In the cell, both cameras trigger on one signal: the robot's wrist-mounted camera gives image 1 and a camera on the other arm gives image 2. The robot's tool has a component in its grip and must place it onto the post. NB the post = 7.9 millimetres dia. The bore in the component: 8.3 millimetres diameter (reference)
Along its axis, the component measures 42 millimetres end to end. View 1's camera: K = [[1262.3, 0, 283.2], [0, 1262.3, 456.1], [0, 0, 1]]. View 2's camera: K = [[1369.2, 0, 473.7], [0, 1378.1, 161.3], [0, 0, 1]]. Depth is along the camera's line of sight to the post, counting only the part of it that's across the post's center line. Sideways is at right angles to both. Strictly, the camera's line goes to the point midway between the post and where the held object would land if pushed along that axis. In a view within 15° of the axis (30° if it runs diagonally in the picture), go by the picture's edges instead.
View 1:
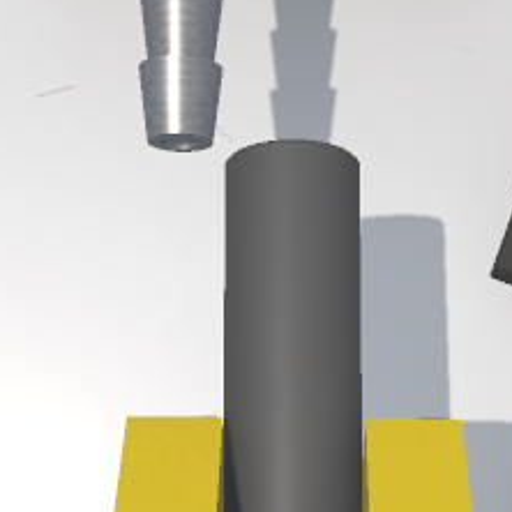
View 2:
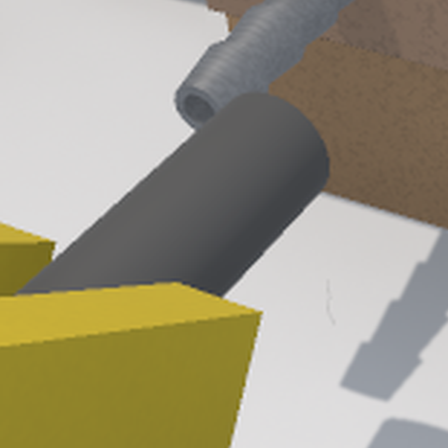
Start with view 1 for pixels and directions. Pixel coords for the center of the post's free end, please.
(180, 142)
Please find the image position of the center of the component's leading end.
(292, 163)
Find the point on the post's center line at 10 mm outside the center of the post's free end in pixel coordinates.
(179, 249)
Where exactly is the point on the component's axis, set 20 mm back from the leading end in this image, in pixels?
(292, 374)
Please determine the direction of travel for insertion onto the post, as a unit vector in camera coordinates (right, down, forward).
[0.01, -1.00, 0.04]
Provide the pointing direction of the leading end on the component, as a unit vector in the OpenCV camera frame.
[0.00, -0.99, 0.13]
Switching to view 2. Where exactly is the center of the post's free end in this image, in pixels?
(199, 110)
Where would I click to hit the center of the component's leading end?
(276, 146)
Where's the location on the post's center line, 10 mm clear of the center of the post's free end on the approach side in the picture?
(140, 170)
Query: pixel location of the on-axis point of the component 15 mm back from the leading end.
(187, 233)
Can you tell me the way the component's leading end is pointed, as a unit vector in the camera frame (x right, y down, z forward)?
[0.43, -0.53, 0.73]
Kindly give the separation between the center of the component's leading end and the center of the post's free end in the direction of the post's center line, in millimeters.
1.9
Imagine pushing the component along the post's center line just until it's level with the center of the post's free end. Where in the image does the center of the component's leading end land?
(286, 134)
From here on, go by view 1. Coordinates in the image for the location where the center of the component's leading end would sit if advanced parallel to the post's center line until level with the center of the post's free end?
(292, 142)
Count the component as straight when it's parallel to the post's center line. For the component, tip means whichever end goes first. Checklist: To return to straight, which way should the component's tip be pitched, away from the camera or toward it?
The tip should be pitched 5° toward the camera.
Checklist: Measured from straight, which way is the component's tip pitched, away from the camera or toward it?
The tip is pitched 5° away from the camera.
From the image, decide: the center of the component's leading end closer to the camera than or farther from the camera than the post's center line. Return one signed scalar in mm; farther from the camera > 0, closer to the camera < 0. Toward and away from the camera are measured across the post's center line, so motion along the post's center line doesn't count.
-0.6
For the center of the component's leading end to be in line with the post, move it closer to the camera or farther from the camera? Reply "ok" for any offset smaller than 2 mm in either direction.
ok
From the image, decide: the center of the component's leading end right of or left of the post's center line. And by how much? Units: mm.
10.5 mm right
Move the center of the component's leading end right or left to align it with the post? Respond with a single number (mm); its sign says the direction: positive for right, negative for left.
-10.5
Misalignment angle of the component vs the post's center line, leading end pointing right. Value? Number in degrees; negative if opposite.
0
